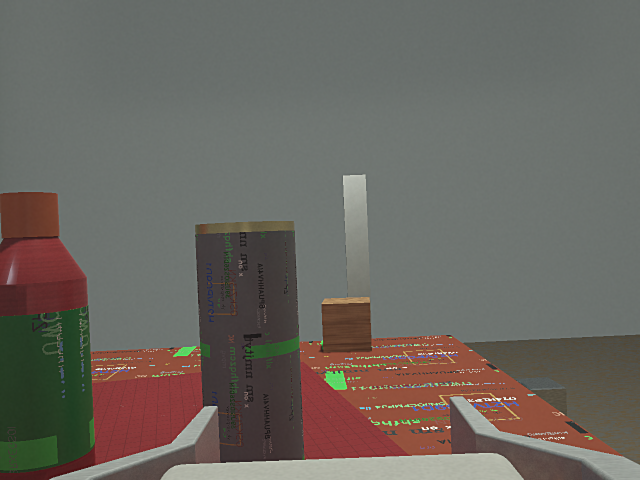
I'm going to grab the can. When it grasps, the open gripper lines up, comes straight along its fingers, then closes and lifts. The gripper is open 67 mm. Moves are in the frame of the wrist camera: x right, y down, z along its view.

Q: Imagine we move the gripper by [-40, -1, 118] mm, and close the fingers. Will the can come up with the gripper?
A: No
